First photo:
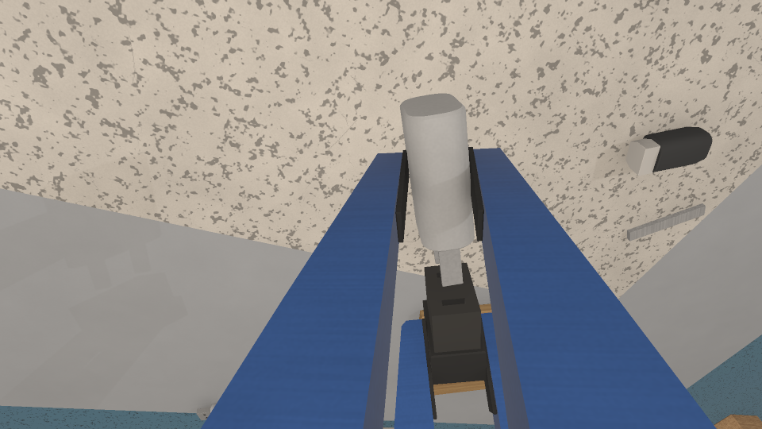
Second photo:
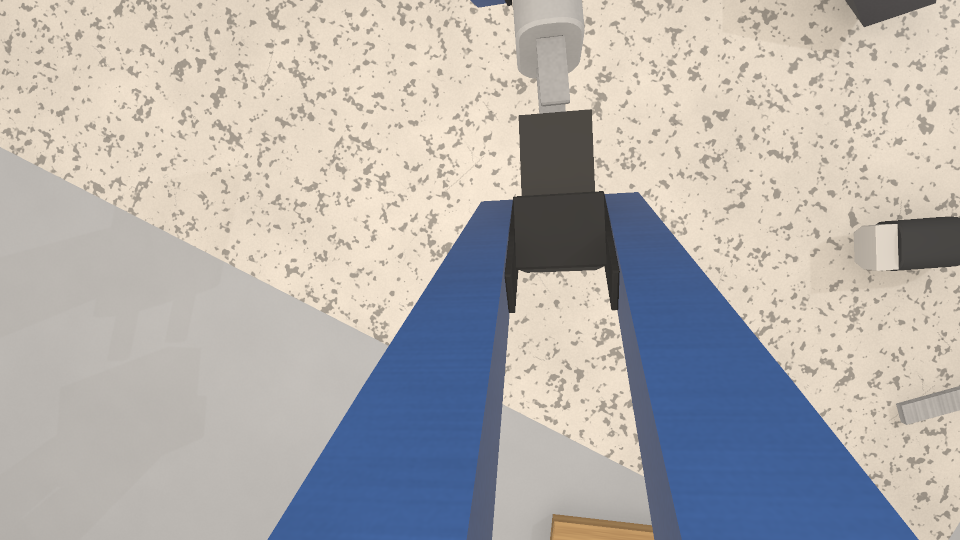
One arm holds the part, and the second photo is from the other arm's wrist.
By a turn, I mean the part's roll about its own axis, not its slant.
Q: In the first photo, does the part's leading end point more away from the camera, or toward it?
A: away
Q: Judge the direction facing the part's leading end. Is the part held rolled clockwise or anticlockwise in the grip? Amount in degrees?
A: 9° clockwise
